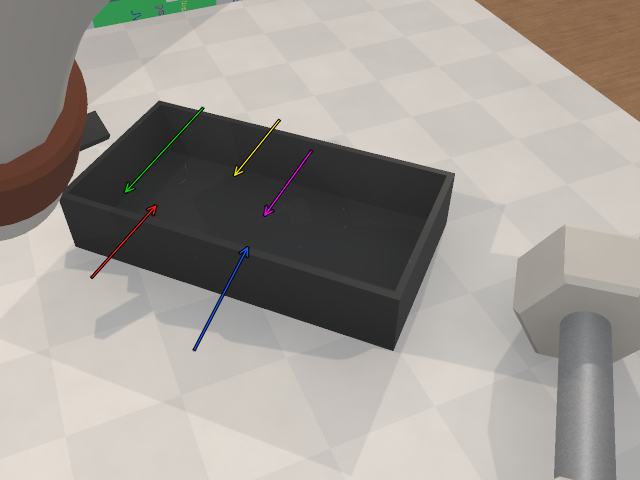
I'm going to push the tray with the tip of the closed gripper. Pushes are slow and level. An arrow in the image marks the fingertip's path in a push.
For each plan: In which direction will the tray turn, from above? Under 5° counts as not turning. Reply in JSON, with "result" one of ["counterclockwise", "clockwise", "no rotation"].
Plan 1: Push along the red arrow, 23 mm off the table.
{"result": "clockwise"}
